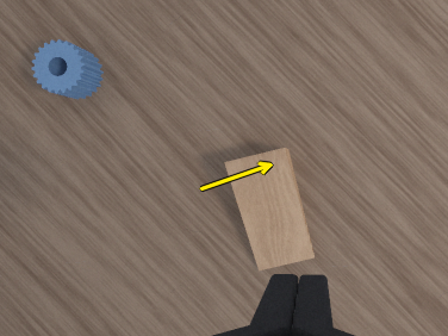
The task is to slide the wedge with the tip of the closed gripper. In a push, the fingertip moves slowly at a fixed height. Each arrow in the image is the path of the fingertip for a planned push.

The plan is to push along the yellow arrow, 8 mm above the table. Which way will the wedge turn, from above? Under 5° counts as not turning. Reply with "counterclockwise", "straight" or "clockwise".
clockwise
